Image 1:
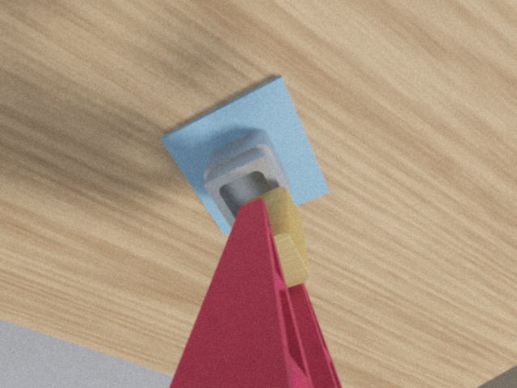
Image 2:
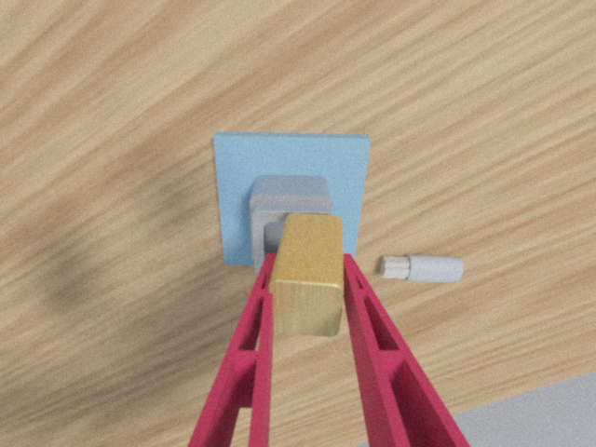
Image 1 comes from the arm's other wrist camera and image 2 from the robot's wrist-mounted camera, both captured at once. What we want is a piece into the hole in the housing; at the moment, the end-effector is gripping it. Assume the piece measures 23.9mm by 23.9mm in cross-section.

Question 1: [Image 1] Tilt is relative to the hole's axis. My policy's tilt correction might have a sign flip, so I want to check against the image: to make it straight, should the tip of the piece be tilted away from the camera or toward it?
The tip should be tilted toward the camera.
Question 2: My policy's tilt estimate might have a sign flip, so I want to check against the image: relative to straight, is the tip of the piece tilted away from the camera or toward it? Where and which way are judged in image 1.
The tip is tilted away from the camera.
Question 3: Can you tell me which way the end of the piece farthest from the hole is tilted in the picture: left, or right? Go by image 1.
Left
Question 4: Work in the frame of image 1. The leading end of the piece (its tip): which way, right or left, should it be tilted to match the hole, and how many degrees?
Left, 5°
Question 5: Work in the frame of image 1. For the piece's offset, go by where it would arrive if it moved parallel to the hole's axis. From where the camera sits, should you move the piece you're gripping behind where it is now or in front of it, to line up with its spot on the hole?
In front
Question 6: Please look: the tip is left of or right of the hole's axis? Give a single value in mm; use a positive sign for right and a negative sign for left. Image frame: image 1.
12
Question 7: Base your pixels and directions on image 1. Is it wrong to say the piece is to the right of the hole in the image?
No
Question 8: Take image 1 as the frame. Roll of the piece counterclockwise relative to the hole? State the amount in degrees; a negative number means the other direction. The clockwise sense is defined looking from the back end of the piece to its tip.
1
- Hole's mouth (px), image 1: (249, 198)
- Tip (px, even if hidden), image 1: (273, 213)
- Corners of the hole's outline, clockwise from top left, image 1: (216, 188), (260, 168), (280, 207), (238, 224)
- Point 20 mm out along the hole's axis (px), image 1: (248, 219)
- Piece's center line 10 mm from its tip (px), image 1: (272, 222)
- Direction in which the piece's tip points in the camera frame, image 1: [0.09, -0.42, 0.90]
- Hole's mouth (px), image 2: (290, 245)
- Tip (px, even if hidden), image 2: (313, 237)
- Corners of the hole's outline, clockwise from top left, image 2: (263, 221), (319, 222), (316, 268), (264, 267)
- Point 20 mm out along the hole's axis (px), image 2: (290, 271)
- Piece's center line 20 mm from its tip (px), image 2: (310, 265)
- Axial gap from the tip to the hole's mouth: 7 mm
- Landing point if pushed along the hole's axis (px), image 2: (312, 229)
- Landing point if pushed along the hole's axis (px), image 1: (272, 205)
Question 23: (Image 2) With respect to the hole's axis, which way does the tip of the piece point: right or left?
Right
